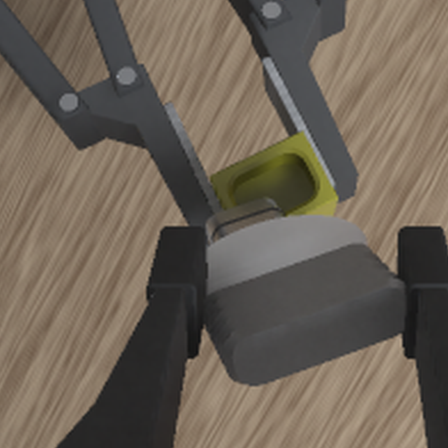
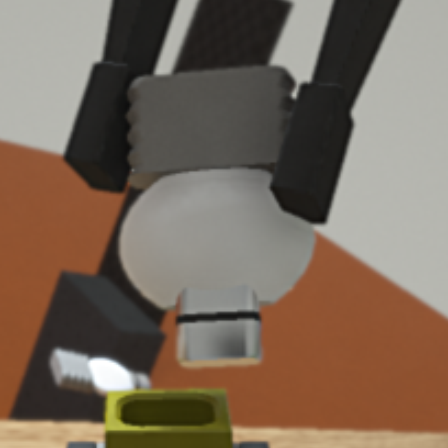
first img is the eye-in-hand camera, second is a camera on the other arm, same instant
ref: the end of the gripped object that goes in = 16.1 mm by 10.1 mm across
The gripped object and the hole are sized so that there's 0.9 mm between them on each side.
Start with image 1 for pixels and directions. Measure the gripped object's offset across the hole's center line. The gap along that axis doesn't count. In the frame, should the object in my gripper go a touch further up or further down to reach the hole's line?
up
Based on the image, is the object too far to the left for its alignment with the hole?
Yes
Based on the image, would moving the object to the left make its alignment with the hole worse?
Yes
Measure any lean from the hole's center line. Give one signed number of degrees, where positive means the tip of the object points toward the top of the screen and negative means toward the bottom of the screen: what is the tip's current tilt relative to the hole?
29
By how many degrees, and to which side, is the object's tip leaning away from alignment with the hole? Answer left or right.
14 degrees, left
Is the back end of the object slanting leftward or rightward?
It slants rightward.
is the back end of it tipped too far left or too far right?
right
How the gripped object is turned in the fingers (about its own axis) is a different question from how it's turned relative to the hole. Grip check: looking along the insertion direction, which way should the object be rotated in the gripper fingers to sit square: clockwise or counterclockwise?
Clockwise
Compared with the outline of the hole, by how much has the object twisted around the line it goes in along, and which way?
Clockwise, 8°.
